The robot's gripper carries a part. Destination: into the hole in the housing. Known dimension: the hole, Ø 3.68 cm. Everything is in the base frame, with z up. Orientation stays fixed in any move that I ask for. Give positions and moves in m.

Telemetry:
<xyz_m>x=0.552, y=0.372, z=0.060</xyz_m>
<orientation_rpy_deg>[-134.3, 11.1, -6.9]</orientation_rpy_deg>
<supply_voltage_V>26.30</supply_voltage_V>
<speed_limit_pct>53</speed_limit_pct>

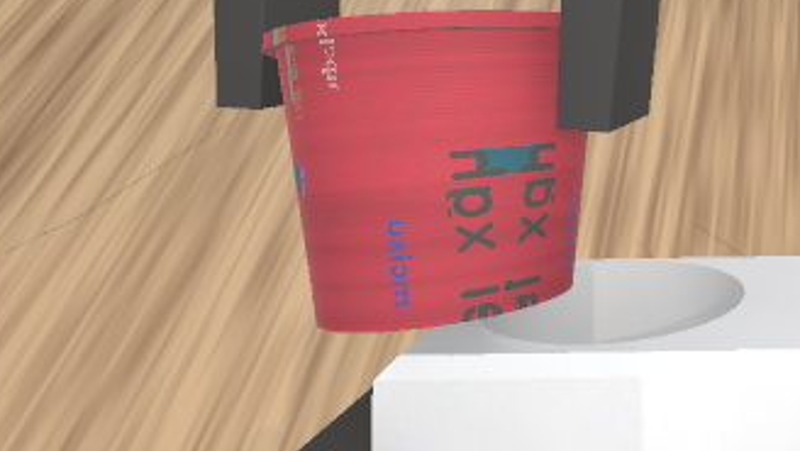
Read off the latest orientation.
[-134.3, 11.1, -6.9]

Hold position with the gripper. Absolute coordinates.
x=0.552, y=0.372, z=0.060
